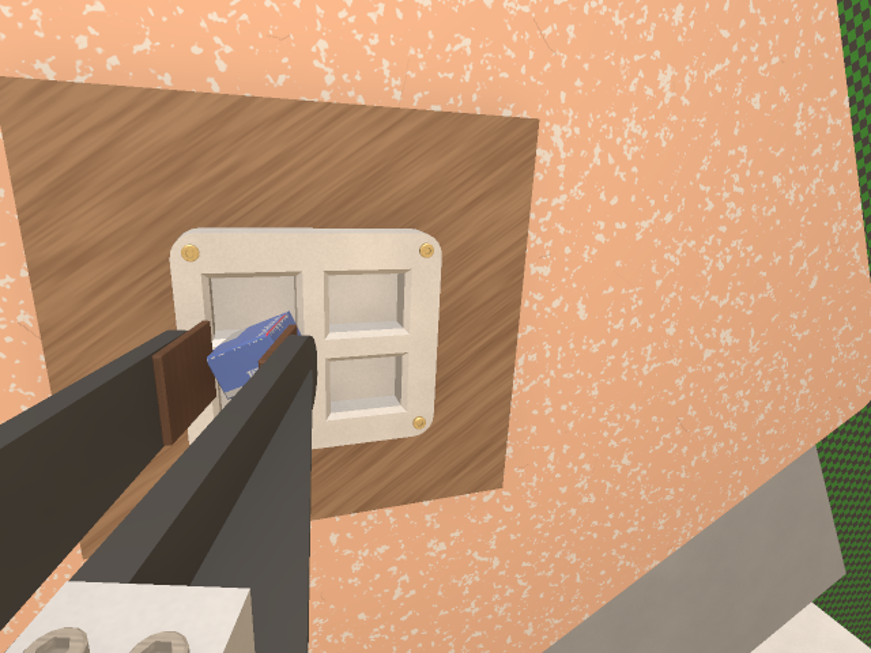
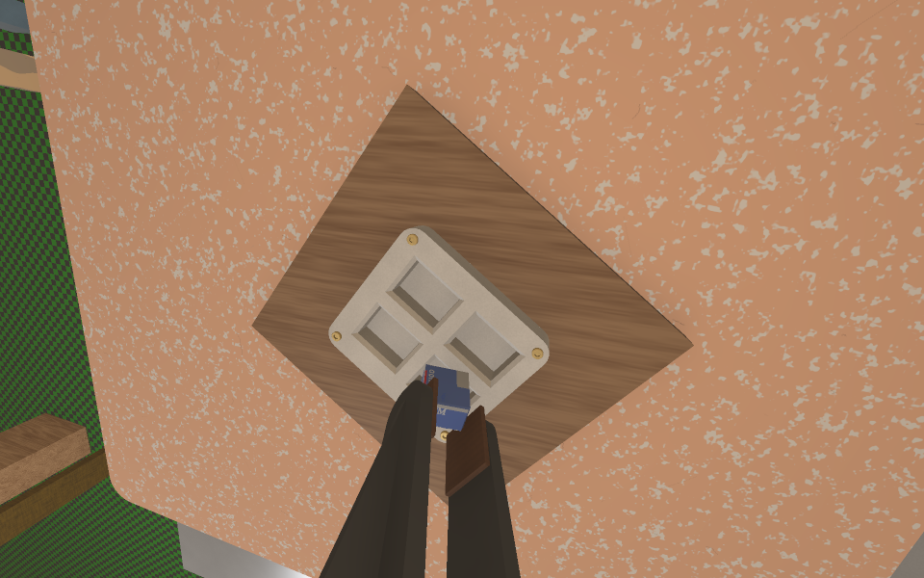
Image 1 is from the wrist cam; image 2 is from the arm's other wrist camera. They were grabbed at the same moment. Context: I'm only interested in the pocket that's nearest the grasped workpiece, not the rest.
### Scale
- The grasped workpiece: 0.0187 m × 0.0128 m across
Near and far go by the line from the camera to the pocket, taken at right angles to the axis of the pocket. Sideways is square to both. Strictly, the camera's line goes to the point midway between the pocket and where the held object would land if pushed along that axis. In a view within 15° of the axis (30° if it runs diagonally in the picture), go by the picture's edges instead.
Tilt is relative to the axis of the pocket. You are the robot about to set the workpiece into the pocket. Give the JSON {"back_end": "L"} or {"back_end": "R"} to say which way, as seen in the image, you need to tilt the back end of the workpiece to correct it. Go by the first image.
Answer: {"back_end": "R"}
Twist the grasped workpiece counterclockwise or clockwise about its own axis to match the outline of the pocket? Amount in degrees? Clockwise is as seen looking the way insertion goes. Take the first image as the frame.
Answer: 24 deg clockwise
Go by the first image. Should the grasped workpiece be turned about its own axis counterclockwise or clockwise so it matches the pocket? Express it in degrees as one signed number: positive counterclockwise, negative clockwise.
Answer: -24
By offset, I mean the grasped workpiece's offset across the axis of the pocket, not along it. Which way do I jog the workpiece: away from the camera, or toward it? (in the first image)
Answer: toward
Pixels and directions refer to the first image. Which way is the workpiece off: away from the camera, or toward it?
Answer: away
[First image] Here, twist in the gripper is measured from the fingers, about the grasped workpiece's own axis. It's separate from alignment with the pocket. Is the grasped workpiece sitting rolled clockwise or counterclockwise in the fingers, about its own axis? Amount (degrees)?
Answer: 24 deg counterclockwise
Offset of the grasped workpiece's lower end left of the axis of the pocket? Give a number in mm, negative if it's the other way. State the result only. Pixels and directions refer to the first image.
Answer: -3.7
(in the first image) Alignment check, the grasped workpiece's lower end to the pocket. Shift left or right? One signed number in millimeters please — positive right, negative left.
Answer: -3.7
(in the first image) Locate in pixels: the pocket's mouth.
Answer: [255, 309]
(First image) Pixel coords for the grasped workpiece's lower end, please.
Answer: [271, 340]
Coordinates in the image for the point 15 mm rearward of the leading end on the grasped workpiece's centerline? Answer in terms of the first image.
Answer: [255, 359]
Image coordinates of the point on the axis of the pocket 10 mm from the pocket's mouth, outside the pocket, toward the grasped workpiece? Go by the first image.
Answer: [255, 318]
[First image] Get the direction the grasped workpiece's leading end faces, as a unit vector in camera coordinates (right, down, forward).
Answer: [0.01, -0.30, 0.95]
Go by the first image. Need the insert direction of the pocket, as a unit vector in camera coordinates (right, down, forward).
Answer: [-0.31, -0.30, 0.90]
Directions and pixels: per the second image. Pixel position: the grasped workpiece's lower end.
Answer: [443, 378]
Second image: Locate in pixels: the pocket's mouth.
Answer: [442, 390]
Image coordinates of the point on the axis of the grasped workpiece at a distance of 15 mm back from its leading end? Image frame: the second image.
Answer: [442, 404]
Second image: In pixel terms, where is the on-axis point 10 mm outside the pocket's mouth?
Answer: [435, 402]
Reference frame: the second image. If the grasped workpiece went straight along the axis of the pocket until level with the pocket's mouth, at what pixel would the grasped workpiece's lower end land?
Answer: [447, 372]
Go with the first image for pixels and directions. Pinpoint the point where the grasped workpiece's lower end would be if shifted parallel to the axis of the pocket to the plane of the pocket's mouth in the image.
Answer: [270, 334]
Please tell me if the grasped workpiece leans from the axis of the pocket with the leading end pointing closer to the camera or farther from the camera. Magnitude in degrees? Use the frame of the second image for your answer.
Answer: 4 deg closer
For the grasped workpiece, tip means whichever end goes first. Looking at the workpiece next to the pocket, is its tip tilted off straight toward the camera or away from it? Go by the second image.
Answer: Its tip is tilted off toward the camera.
